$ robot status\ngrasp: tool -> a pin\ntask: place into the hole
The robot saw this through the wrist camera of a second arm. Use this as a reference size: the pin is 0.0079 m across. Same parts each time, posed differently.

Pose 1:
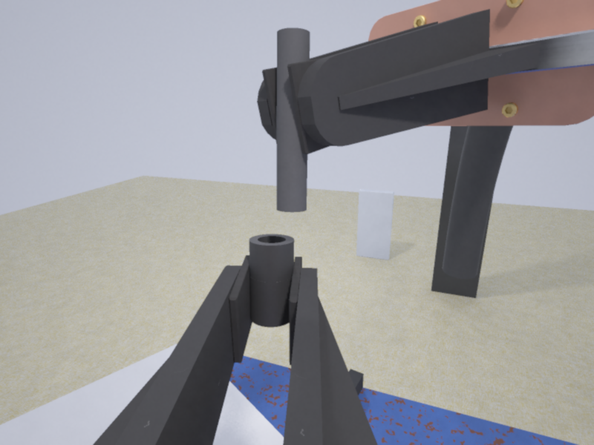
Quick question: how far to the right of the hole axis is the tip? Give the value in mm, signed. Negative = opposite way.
5.3
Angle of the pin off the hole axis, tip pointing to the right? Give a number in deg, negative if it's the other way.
0
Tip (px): (291, 209)
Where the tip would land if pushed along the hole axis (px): (291, 245)

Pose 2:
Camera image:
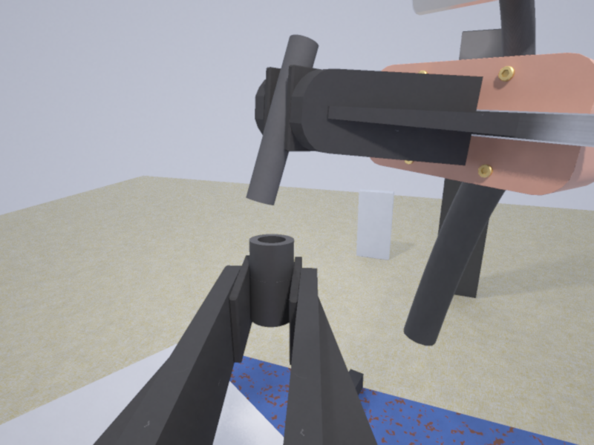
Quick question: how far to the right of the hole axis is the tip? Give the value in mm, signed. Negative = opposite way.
-3.2
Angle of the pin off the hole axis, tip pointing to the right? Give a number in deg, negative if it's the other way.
-16
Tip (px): (260, 201)
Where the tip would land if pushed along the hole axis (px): (260, 241)

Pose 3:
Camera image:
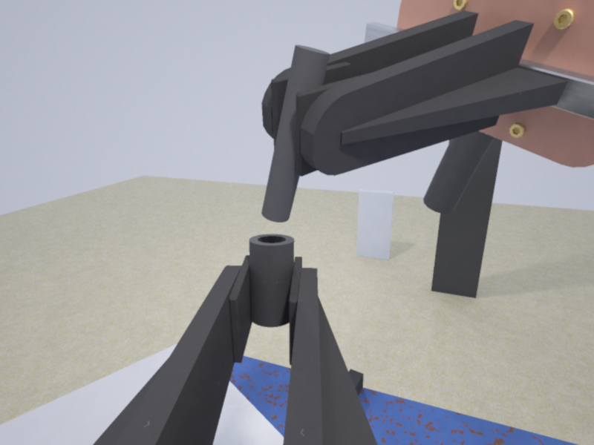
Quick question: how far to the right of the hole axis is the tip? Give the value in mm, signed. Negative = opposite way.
1.0
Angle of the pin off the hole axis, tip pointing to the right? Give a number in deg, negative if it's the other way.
-11
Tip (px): (275, 214)
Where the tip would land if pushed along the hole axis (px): (275, 240)

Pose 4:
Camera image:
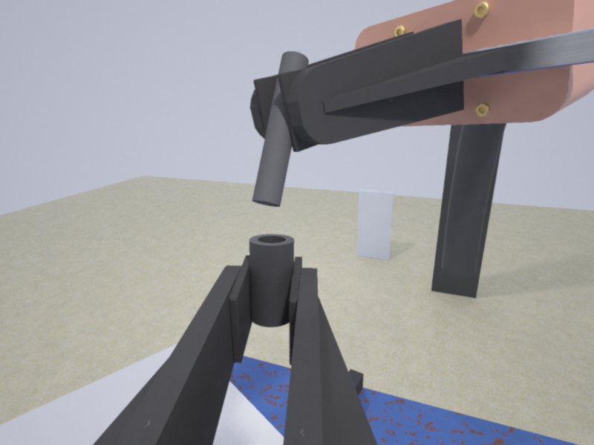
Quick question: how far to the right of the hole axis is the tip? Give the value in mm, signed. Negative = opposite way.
-1.6
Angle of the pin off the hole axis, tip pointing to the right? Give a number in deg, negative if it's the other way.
-11
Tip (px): (266, 203)
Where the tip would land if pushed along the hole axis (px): (266, 240)

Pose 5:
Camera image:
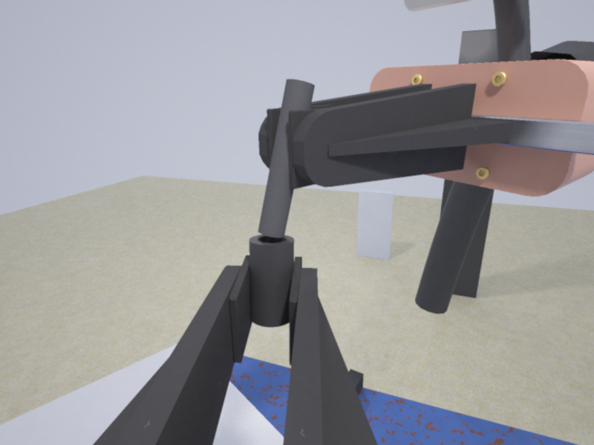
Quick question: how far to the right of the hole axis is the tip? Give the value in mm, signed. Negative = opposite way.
-0.2
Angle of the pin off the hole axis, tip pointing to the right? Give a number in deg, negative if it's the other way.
-11
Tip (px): (271, 233)
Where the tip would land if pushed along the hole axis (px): (271, 236)

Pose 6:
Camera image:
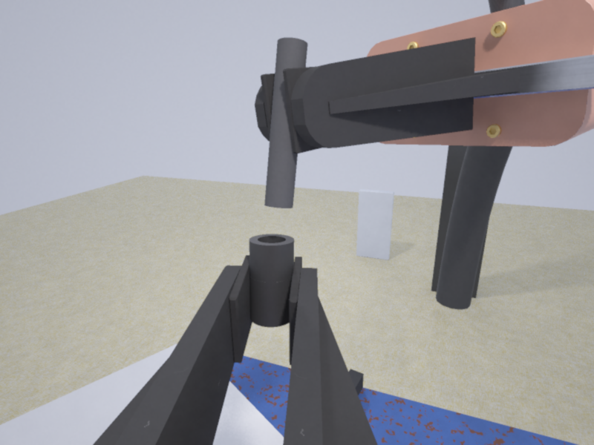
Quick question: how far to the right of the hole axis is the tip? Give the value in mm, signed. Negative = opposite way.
1.9
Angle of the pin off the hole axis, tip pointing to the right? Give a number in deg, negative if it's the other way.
-5
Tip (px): (278, 206)
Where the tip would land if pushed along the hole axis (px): (278, 240)

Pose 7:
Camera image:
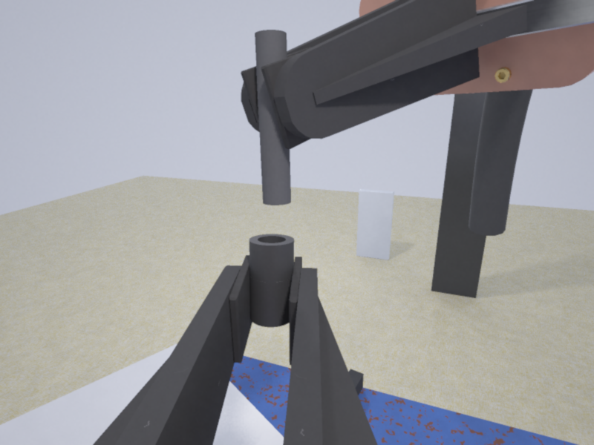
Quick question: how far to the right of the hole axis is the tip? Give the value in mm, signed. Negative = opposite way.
1.5
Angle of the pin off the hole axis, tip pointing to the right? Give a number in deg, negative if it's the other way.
2
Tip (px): (277, 202)
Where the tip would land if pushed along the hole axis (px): (276, 239)

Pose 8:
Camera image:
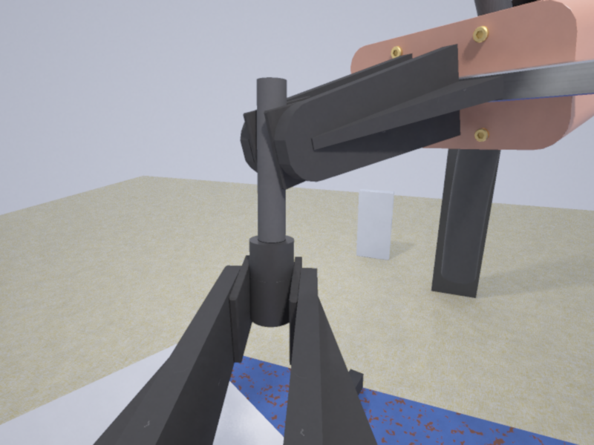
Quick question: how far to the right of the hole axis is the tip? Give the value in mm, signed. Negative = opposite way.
0.0
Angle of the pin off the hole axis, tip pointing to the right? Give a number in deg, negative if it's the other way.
0
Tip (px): (271, 238)
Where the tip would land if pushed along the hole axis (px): (271, 239)
